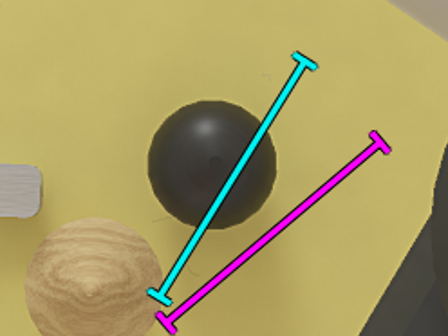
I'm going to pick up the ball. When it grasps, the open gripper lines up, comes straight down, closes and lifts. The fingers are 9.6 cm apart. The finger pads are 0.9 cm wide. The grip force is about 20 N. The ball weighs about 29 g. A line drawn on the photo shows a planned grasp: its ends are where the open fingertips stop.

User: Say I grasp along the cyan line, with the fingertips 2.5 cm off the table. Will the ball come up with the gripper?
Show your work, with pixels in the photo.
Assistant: Open fingertips: (159, 296) and (304, 61)
Way in: clear.
The fingers overlap it by 2.0 cm from their tips.
Width at the pads: 4.3 cm
Once gripped, the pads press on it about 15° from head-on.
Weight: about 29 g
Center of mass: (211, 164), 0.8 cm horizontally from the middle of where it's gripped
The pads can hold that.
Answer: Yes.
